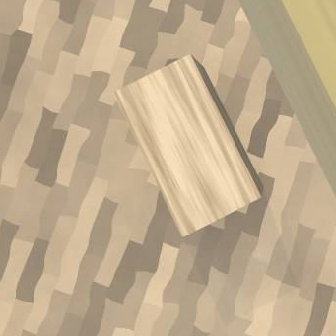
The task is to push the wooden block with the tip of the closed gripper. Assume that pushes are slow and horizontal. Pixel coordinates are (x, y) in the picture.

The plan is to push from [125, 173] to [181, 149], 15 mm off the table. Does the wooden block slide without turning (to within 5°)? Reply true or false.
true
